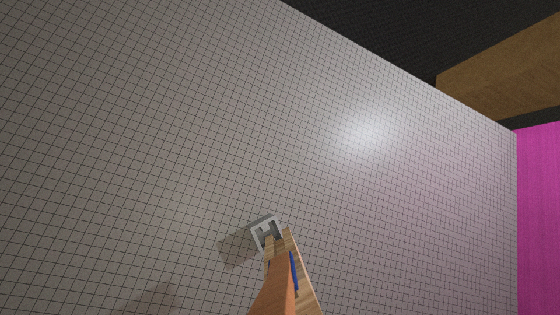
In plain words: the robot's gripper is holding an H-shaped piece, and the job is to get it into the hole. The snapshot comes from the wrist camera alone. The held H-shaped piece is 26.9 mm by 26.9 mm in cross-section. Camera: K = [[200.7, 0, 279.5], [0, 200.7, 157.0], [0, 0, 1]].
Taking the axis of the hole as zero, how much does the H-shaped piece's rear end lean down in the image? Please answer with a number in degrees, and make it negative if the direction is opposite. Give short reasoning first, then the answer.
Tip at (281, 243)
20 mm back along its center line: (283, 251)
If it were straight, that would be at (288, 249)
The difference has a component of 2.5 px down in the image
At about 1.12 px/mm, that's 2.5 / 1.12 = 2.2 mm
Its rear end leans asin(2.2 / 20) = 6° that way, so its tip points up in the image
So: 6
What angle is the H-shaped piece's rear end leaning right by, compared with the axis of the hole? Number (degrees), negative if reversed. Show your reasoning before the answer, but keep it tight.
Tip at (281, 243)
20 mm back along its center line: (283, 251)
If it were straight, that would be at (288, 249)
The difference has a component of 4.7 px left
At about 1.0 px/mm, that's 4.7 / 1.0 = 4.7 mm
Its rear end leans asin(4.7 / 20) = 14° that way, so its tip points right
So: -14
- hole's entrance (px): (268, 234)
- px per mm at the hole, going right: 0.8
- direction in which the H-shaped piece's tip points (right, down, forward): [-0.06, 0.05, 1.00]
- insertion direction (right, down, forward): [-0.30, 0.15, 0.94]
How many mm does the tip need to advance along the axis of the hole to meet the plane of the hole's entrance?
Can't tell exactly at this size: roughly 39 to 67 mm. A closer look would settle it.
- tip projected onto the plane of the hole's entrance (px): (270, 234)
